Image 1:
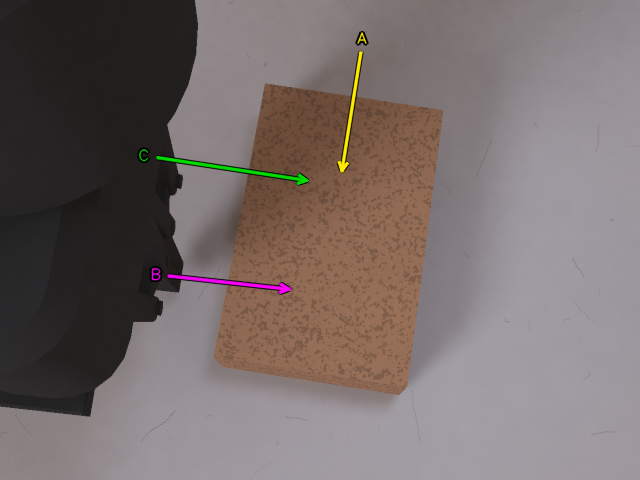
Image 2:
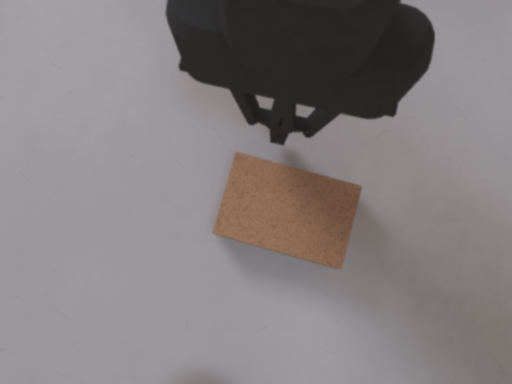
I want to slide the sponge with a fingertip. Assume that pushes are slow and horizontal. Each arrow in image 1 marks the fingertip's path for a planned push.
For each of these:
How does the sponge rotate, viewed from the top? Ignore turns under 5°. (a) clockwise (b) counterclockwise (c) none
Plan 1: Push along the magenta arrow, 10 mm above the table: b
